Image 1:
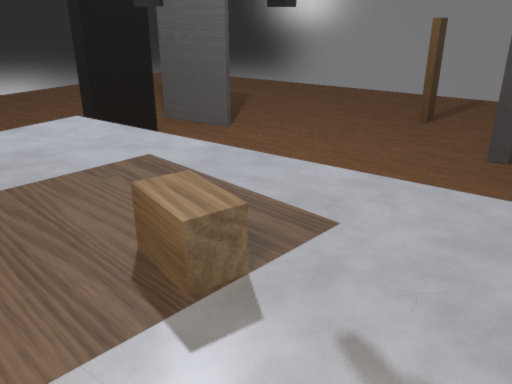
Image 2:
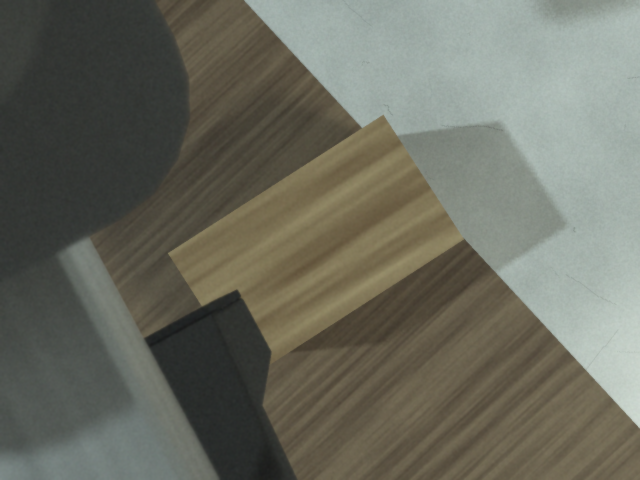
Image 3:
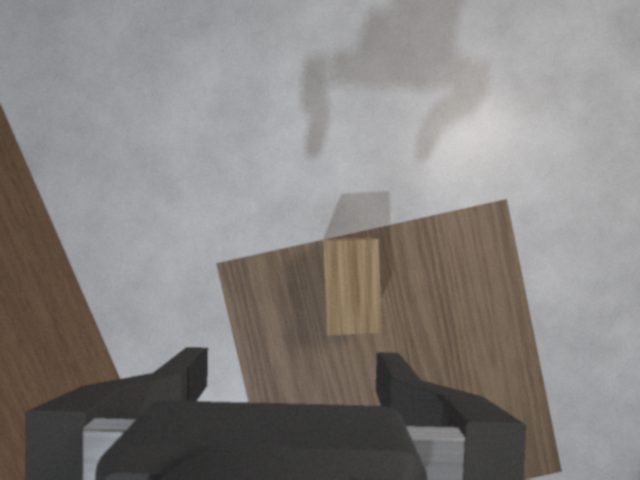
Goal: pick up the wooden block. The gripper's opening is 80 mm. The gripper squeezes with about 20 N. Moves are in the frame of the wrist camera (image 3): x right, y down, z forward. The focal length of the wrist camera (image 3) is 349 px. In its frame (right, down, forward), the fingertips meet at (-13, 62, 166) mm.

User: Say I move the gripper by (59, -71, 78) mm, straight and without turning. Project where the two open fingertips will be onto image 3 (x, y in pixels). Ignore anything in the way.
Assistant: (328, 224) and (442, 228)

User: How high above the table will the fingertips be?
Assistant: 74 mm

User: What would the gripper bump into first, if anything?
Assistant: Nothing

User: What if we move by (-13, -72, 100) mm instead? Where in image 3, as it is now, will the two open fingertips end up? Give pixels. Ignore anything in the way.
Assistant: (233, 224) and (338, 227)

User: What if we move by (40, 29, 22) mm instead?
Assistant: (295, 405) and (444, 409)

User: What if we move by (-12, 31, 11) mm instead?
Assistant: (191, 419) and (349, 423)

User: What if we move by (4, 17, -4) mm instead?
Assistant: (214, 406) and (386, 411)

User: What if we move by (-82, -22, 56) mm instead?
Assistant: (106, 300) and (232, 304)

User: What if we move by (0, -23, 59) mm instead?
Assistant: (237, 298) and (361, 301)

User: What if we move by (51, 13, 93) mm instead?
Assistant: (316, 338) and (424, 341)

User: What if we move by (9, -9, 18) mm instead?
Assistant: (236, 337) and (387, 342)
